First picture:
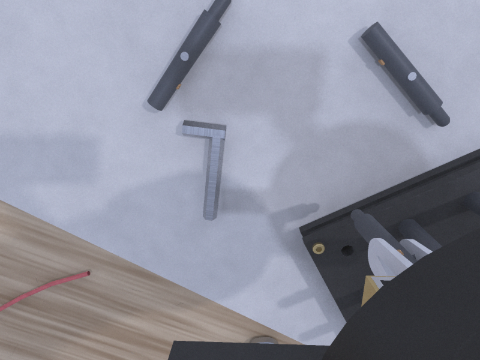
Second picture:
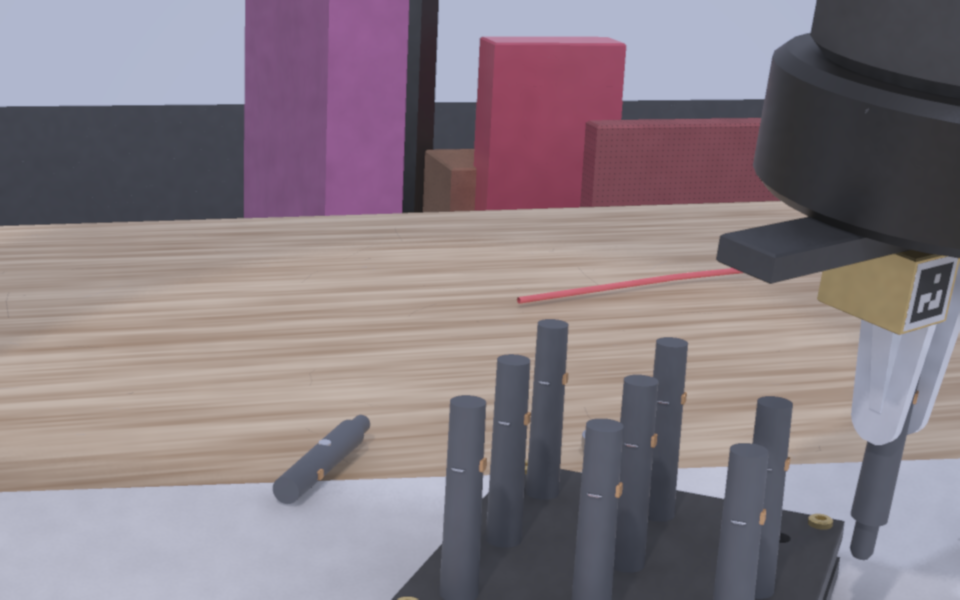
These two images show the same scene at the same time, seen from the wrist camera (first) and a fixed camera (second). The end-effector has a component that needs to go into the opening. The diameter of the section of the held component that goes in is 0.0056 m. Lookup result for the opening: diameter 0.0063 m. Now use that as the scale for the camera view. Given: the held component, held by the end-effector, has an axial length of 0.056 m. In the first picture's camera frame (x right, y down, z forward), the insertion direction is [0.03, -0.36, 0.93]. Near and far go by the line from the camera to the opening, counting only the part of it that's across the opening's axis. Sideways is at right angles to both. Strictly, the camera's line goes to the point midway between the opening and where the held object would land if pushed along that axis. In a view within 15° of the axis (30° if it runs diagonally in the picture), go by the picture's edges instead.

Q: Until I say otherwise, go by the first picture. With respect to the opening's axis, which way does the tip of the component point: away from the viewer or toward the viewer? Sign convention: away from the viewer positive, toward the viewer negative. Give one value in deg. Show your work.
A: If it were straight, the component would be seen about 34° from end-on
It's seen about 30° from end-on
Its tail end leans 34 - 30 = 4° toward the viewer, so its tip points away from the viewer
Final answer: 4
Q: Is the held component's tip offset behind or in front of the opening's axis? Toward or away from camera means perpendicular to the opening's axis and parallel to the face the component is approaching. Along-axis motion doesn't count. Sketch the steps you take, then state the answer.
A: The first picture: tip at [355, 213], opening at [347, 250]
The second picture: tip at [860, 555], opening at [777, 537]
Let g be the gap along the axis, d the offset away from the first picture's camera, and s the offset to the right in the first picture
s ≈ 12.6 mm
In the first picture it looks -13.5 mm out along the axis: 0.63 g + 0.78 d - 0.05 s = -13.5
In the second picture it looks -1.6 mm out along the axis: 0.91 g + 0.01 d - 0.41 s = -1.6
Solving: g = 4.1 mm, d = -19.8 mm
Final answer: in front
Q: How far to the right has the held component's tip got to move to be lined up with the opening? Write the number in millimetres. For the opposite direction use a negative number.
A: -12.6
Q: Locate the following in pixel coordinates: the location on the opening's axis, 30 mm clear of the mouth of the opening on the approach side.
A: [370, 294]
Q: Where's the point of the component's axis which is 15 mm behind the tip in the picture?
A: [368, 227]
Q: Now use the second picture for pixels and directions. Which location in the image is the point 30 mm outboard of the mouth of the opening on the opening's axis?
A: [790, 424]
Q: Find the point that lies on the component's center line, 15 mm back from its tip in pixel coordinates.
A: [873, 499]
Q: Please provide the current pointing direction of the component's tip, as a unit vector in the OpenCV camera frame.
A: [-0.11, 0.93, 0.36]
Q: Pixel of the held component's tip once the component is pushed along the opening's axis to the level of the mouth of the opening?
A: [858, 571]
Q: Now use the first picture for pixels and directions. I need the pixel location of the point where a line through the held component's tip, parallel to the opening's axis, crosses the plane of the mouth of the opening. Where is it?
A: [352, 209]
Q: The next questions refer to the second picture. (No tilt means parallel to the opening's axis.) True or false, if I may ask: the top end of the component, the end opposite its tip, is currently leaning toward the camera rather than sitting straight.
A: True
